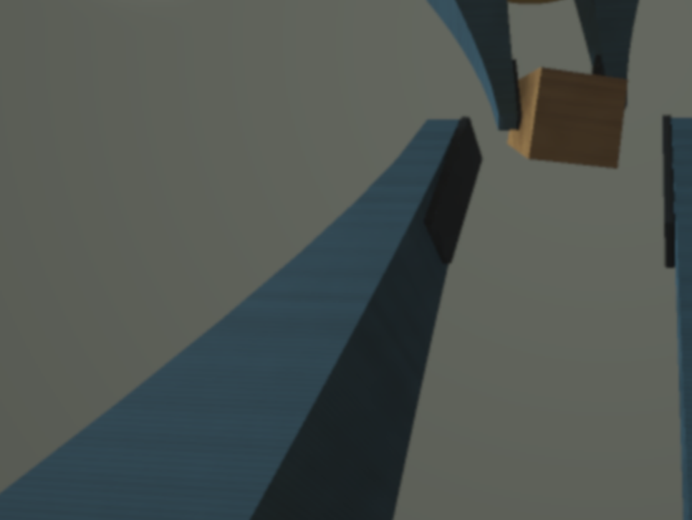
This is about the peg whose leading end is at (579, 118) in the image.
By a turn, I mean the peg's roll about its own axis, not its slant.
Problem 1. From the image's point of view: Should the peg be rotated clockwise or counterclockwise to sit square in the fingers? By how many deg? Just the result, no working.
12° counterclockwise
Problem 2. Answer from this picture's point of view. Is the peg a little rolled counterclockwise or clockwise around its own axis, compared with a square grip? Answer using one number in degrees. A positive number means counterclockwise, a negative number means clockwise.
-12
